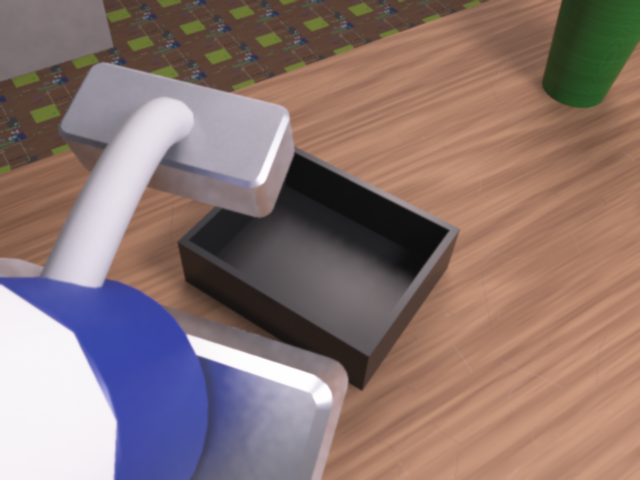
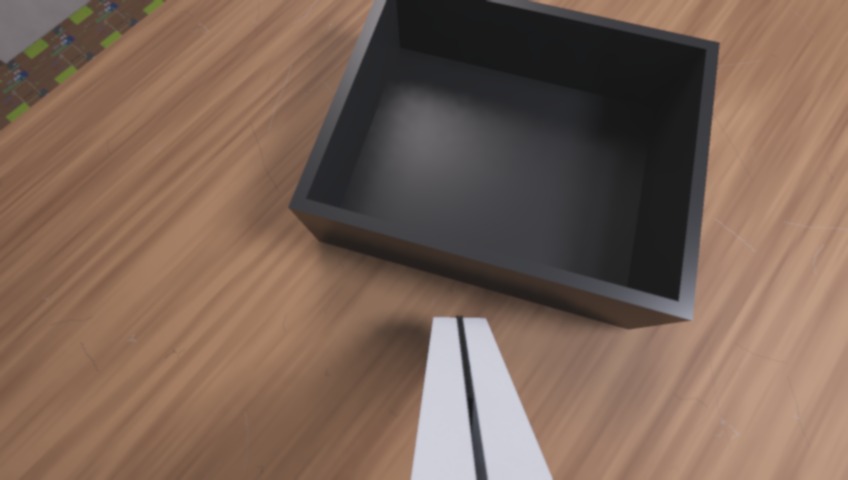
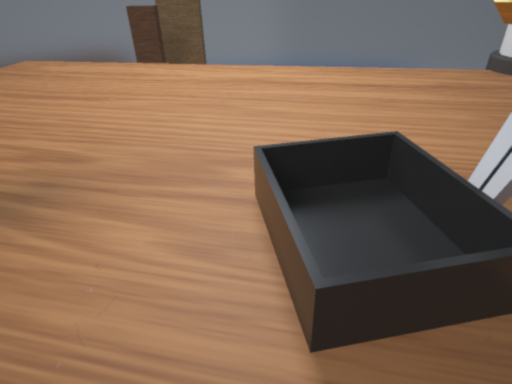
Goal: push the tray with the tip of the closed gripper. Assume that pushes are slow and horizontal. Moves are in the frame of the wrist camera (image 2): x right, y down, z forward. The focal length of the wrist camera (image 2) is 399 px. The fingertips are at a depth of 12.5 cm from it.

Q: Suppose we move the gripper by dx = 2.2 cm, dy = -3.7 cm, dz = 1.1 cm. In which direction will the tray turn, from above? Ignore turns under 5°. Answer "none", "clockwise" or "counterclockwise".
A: counterclockwise
